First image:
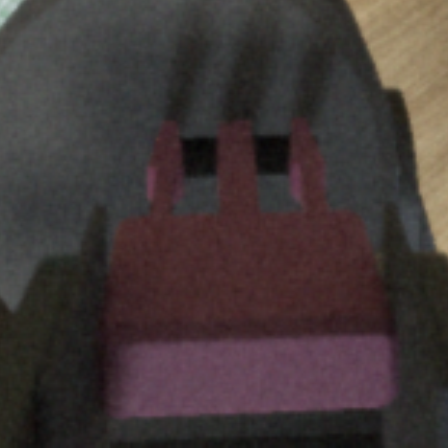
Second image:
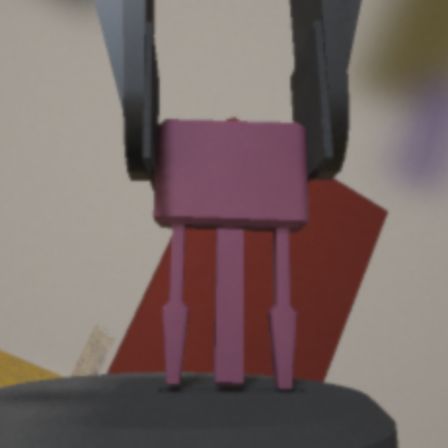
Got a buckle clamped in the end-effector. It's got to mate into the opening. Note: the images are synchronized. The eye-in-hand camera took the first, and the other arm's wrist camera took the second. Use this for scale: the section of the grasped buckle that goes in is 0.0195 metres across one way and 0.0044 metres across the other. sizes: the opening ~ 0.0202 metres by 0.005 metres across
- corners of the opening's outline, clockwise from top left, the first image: (153, 138), (318, 133), (319, 173), (154, 178)
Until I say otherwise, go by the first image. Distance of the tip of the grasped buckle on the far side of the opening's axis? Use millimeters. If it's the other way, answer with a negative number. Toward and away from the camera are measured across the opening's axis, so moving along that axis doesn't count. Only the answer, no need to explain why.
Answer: -2.5
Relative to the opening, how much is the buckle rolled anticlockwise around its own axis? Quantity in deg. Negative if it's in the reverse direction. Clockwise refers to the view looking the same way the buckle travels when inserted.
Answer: -1
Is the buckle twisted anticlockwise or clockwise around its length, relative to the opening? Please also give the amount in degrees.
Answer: 1° clockwise
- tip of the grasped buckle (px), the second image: (228, 384)
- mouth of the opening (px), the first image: (236, 156)
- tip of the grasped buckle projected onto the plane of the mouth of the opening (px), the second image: (228, 387)
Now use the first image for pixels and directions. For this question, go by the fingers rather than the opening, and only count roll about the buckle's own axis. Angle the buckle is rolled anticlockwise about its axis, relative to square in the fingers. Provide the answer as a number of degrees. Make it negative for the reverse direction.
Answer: 0
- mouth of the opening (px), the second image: (231, 390)
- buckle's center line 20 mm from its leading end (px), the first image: (239, 232)
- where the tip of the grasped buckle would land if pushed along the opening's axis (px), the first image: (234, 135)
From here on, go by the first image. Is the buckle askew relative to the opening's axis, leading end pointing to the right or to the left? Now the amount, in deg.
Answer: 2° left
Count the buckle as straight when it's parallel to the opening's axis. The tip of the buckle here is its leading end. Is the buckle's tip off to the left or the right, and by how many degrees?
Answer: The left, 2°
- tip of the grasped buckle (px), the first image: (234, 137)
